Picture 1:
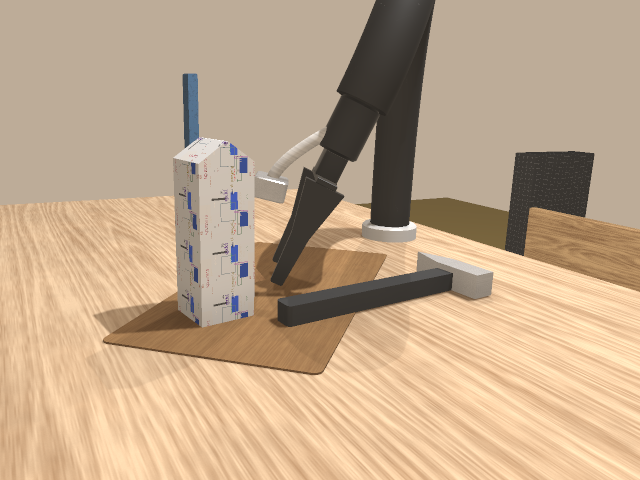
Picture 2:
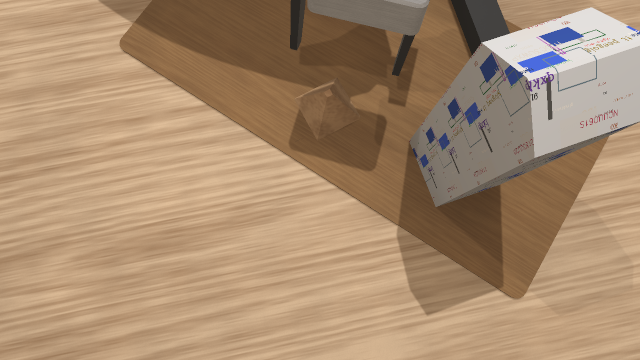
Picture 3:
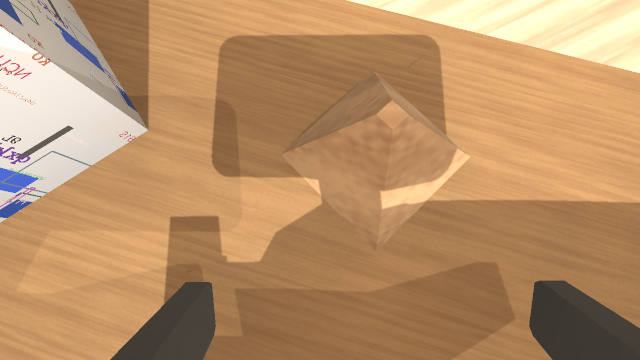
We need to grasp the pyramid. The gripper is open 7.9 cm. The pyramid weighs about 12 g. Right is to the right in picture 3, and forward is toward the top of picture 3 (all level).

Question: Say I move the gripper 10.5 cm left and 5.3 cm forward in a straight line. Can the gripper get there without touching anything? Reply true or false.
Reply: false
